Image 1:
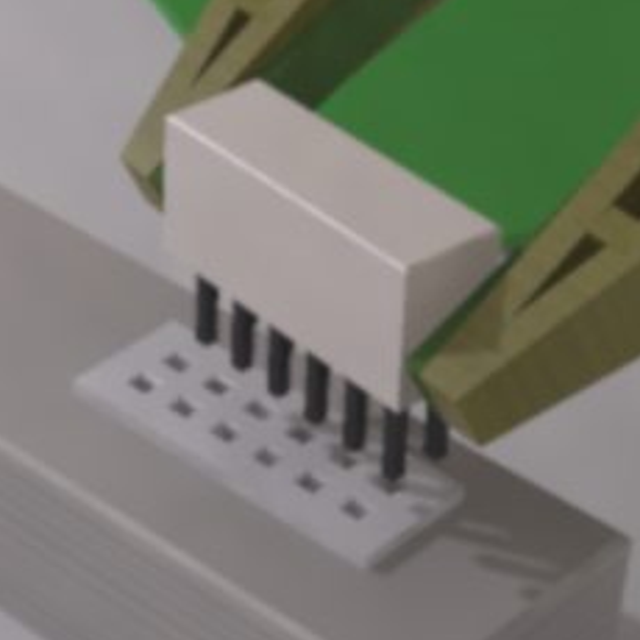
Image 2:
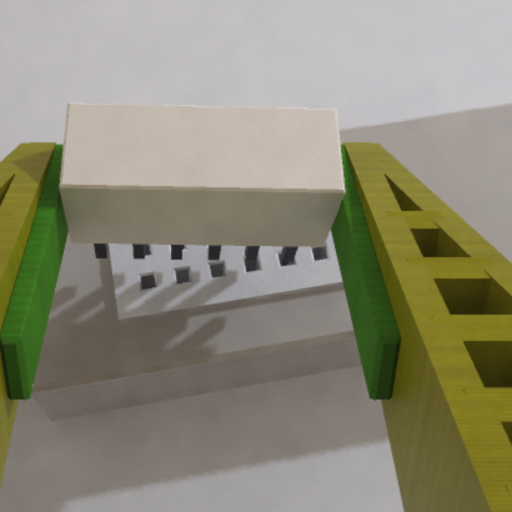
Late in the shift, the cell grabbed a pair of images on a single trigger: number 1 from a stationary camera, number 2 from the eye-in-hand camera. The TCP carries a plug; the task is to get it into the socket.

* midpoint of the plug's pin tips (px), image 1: (317, 396)
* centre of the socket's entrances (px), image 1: (264, 432)
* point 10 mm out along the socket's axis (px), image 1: (273, 346)
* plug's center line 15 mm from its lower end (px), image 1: (323, 261)
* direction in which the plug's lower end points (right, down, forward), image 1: [0.06, 0.89, 0.46]
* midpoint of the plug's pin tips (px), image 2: (195, 237)
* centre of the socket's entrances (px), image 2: (231, 250)
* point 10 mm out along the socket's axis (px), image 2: (233, 223)
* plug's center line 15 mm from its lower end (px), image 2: (199, 186)
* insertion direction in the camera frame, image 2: [0.00, 0.49, 0.87]
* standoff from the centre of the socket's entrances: 7.3 mm
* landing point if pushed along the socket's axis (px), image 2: (195, 257)
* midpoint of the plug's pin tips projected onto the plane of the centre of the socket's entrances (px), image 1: (310, 458)
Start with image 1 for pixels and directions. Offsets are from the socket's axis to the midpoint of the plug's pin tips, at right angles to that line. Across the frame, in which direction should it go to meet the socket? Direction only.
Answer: left
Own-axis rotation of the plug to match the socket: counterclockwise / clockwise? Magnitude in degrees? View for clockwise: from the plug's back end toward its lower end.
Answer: 10 degrees counterclockwise
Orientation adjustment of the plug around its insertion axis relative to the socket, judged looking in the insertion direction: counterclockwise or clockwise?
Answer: counterclockwise
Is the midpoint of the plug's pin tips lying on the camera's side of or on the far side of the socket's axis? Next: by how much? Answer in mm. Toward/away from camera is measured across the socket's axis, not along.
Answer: 3.0 mm to the camera's side
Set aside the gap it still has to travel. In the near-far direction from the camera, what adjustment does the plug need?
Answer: Move it farther from the camera.
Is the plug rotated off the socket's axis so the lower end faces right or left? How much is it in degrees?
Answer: 3 degrees right
